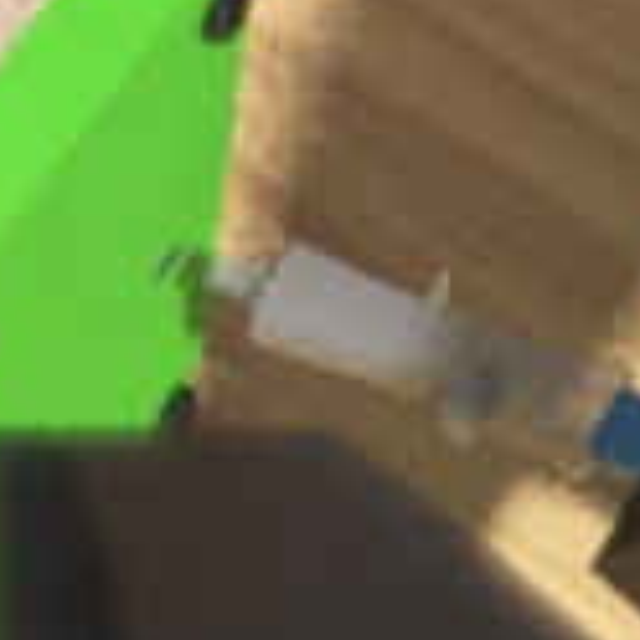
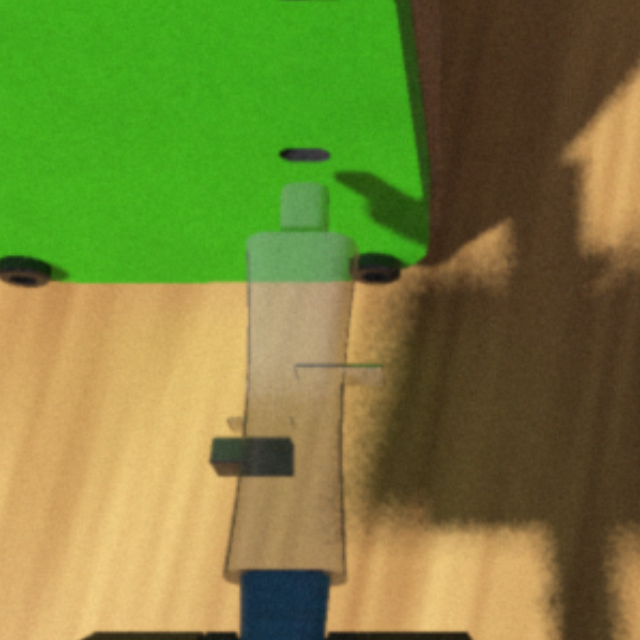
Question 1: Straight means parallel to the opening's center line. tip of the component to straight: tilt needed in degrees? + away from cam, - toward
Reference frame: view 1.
-6°

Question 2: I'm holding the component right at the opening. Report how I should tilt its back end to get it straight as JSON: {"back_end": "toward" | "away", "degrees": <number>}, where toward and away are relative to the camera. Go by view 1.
{"back_end": "away", "degrees": 6}

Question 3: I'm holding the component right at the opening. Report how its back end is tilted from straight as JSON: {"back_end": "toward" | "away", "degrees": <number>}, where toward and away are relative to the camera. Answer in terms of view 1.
{"back_end": "toward", "degrees": 6}

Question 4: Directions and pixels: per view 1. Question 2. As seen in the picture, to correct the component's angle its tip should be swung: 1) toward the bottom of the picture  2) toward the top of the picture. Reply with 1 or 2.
2

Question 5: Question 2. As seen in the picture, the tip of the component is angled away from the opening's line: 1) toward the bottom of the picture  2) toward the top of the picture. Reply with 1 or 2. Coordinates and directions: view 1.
1

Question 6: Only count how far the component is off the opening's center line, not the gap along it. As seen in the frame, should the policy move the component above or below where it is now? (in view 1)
Below

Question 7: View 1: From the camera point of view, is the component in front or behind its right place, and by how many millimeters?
In front, 0.8 mm
